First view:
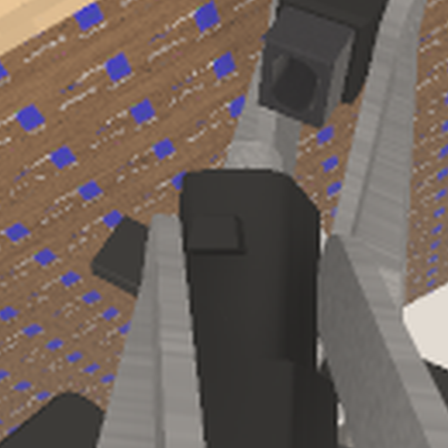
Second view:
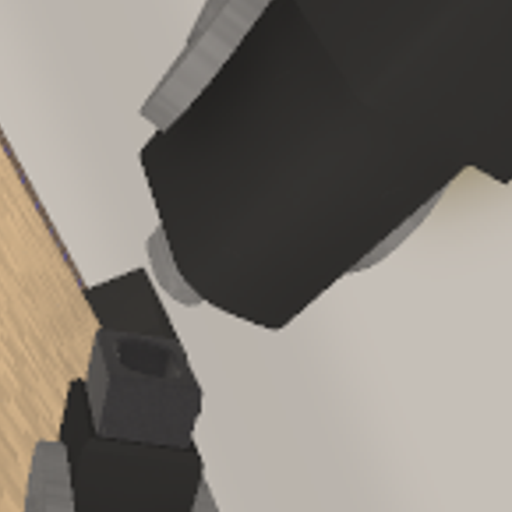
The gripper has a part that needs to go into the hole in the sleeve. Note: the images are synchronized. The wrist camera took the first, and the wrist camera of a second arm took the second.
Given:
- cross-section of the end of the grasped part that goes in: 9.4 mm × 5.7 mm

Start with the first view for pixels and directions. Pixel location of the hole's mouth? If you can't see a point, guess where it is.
[292, 86]
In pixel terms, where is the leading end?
[256, 152]
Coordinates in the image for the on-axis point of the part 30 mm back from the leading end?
[243, 403]
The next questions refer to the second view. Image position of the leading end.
[172, 271]
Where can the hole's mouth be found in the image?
[147, 356]
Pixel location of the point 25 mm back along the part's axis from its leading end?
[366, 71]
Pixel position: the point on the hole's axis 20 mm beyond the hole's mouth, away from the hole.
[190, 167]
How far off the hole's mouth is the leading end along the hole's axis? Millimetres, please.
10.1 mm
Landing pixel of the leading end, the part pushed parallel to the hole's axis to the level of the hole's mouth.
[150, 365]
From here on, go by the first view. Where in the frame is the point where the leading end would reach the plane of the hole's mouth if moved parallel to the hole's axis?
[290, 98]
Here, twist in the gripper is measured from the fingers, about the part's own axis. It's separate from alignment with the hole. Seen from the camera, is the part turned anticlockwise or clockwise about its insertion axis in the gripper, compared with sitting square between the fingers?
Anticlockwise
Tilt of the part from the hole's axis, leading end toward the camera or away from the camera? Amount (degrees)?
toward, 14 deg
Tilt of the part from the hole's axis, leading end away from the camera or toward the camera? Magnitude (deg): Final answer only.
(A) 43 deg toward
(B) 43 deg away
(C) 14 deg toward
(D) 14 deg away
C
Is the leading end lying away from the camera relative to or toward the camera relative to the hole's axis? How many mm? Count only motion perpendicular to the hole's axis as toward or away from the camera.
away, 2.2 mm
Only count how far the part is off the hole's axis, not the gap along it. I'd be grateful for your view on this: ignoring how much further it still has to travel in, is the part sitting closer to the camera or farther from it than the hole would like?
farther
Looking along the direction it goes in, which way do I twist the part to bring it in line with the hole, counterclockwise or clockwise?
Twist it 15° clockwise.
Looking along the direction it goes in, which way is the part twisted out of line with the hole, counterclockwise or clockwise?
It's twisted 15° counterclockwise out of line.
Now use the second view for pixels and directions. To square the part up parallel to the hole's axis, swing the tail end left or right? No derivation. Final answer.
left
